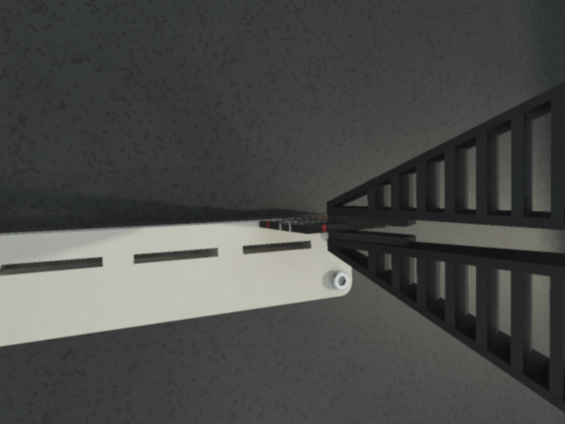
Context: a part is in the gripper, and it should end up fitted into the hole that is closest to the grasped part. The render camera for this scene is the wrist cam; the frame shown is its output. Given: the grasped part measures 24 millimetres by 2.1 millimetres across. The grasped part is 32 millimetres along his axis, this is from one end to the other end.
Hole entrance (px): (278, 247)
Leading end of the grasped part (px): (292, 221)
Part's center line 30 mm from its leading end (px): (344, 226)
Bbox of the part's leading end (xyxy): [258, 216, 323, 227]
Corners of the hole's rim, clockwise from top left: (242, 245), (310, 240), (311, 248), (242, 254)
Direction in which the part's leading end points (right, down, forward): [-0.39, 0.04, 0.92]
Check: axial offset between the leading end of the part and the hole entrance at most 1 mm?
Yes
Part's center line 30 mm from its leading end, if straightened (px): (344, 224)
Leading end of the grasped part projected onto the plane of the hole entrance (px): (292, 221)
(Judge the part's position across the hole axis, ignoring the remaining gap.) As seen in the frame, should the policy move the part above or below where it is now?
Below
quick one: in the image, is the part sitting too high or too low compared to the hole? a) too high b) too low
a
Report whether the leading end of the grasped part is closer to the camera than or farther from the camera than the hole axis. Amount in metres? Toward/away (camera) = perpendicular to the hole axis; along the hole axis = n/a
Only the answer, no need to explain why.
Farther, 0.0040 m
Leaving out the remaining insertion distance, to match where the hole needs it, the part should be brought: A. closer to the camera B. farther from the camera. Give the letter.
A
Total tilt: 1.0 degrees
